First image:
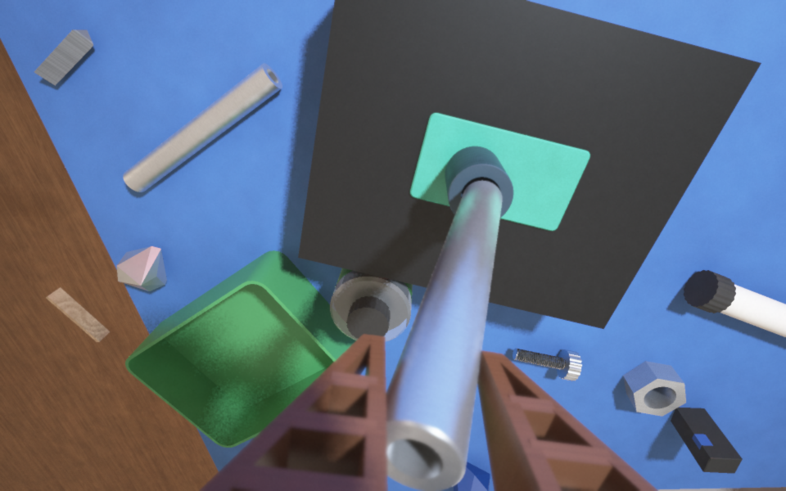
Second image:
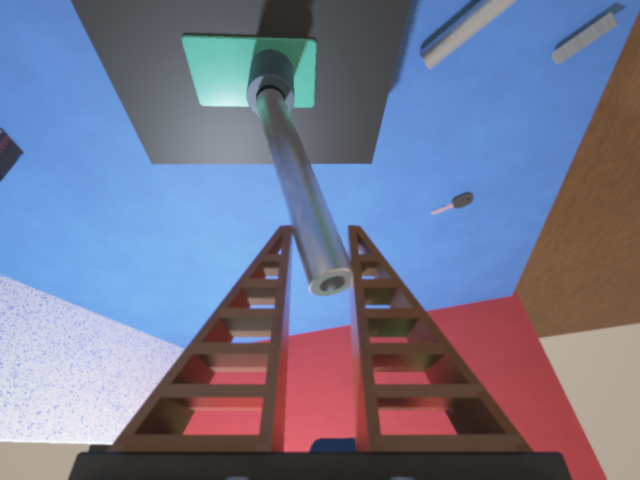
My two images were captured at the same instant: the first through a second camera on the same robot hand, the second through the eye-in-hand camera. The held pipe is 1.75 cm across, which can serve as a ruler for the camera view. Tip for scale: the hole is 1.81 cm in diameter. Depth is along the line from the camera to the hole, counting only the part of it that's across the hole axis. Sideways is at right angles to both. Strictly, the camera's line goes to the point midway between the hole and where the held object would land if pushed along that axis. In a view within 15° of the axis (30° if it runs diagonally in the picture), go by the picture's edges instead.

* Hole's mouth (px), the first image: (480, 196)
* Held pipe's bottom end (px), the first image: (482, 199)
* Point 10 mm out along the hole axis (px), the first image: (483, 203)
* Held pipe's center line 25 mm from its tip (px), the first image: (476, 221)
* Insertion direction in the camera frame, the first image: [0.07, -0.45, 0.89]
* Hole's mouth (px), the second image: (270, 99)
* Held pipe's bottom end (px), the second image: (270, 103)
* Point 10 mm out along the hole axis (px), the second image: (270, 108)
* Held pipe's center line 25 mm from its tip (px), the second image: (277, 124)
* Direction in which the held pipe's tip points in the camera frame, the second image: [-0.27, -0.75, 0.60]
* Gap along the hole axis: 4.7 mm
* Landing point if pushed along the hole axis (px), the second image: (270, 99)
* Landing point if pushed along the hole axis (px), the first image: (480, 195)
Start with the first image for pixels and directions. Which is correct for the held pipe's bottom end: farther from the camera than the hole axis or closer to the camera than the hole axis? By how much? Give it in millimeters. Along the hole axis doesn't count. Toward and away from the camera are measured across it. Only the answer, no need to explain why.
0.0 mm
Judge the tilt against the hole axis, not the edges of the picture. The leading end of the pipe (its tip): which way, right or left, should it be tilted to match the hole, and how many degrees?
Left, 11°
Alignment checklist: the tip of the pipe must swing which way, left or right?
left
